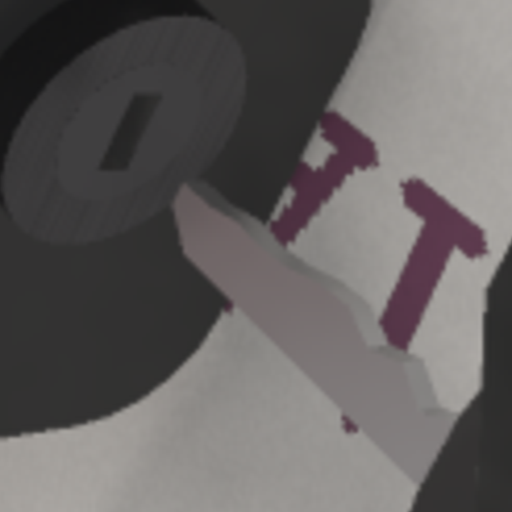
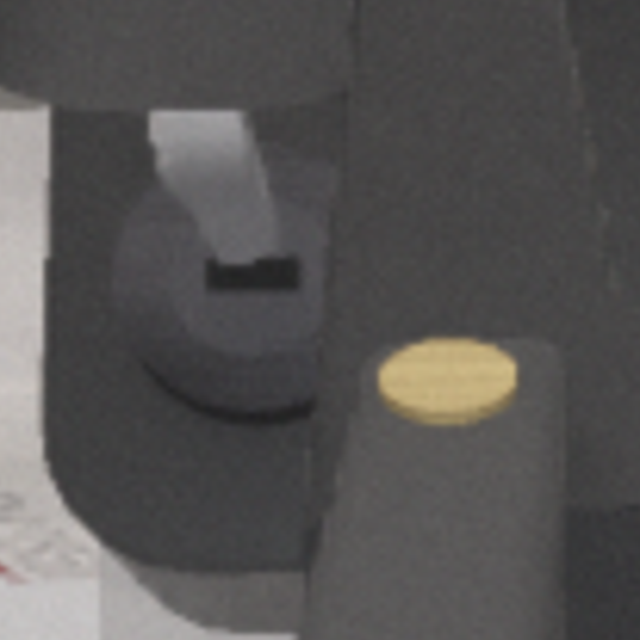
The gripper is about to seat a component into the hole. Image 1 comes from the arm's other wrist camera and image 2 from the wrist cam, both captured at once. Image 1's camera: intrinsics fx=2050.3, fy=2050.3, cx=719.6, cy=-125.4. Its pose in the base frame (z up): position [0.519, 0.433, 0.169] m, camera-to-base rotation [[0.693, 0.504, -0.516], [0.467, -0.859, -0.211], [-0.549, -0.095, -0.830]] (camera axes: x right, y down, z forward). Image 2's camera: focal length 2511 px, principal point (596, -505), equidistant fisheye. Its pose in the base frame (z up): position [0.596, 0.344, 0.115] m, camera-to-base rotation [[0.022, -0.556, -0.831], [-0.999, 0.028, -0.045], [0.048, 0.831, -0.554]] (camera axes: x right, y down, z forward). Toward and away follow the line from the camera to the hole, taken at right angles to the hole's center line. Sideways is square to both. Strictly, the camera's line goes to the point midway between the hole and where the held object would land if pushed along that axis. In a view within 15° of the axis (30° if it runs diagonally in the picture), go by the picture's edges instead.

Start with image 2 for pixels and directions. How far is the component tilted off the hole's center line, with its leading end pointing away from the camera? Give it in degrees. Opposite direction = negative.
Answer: -3
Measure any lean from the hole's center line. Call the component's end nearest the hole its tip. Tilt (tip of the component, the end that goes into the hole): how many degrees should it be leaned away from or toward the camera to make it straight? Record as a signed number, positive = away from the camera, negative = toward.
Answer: 3°
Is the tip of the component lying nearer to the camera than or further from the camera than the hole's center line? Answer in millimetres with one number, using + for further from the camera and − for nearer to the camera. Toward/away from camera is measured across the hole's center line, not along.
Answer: -0.3
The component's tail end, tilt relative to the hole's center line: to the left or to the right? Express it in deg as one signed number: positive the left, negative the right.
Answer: -1
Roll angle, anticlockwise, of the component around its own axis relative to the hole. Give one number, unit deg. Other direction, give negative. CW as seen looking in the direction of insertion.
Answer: 0
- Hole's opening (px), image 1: (129, 131)
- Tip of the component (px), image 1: (188, 192)
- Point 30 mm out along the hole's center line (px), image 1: (371, 384)
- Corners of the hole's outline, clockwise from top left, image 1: (134, 92), (163, 92), (125, 169), (96, 170)
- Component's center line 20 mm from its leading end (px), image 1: (363, 363)
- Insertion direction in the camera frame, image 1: [-0.69, -0.50, 0.52]
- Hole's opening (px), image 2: (252, 275)
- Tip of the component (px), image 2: (235, 249)
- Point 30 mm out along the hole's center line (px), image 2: (202, 144)
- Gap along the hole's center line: 8.3 mm
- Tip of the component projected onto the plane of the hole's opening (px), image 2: (247, 281)
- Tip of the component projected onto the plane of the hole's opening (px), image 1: (127, 127)
